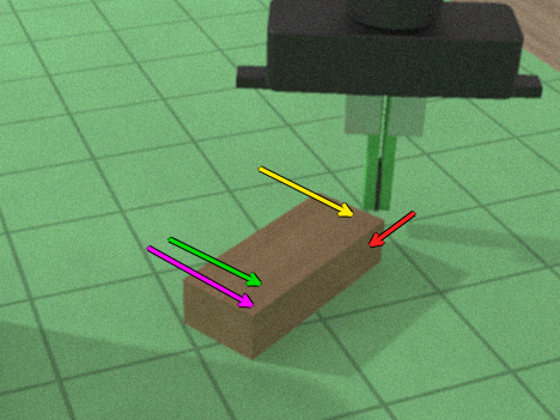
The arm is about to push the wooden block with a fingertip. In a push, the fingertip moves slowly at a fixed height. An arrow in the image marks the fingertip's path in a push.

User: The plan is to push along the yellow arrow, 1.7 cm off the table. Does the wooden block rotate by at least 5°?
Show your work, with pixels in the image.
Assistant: The push goes from (260, 168) to (350, 213).
In the image, it goes mostly right.
The center of mass is at (287, 270). Projected to the push's height, it's at (287, 259).
The push's line passes above the center of mass.
Pushing right, above the center of mass, turns it clockwise.
Answer: Yes.
